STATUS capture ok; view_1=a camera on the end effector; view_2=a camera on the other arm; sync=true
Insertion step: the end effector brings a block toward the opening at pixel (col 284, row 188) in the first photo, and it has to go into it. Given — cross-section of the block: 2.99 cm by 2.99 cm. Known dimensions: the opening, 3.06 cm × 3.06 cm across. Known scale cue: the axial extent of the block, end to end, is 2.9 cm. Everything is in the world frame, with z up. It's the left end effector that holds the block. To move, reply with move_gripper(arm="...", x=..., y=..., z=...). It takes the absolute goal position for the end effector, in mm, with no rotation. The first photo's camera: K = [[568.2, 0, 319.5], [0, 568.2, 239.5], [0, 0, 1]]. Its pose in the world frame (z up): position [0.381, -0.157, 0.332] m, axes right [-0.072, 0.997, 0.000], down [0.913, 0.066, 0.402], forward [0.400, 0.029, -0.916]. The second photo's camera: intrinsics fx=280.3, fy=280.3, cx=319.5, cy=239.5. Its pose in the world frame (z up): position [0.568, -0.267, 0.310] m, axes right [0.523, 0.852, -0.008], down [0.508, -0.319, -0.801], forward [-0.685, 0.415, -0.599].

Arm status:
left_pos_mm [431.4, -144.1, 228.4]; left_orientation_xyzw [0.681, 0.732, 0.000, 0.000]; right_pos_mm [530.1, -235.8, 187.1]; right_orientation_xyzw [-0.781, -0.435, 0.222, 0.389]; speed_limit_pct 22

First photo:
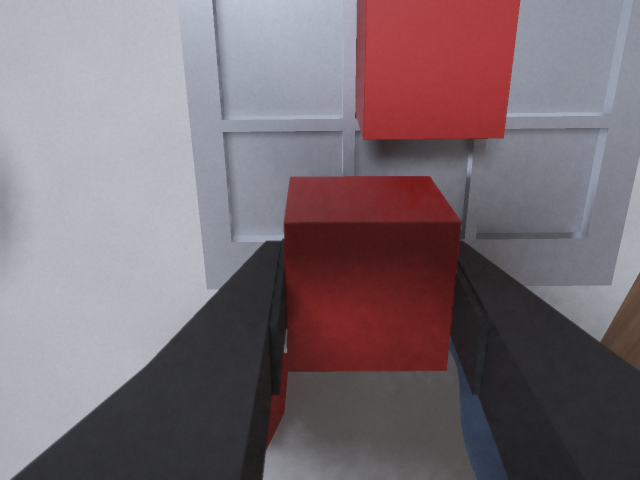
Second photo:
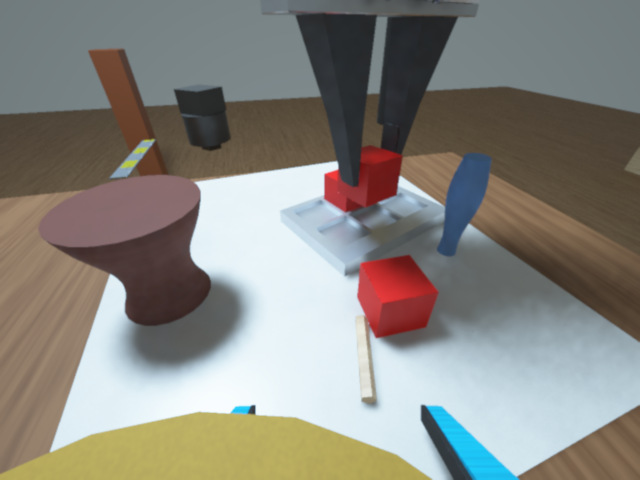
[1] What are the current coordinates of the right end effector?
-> [530.1, -235.8, 187.1]
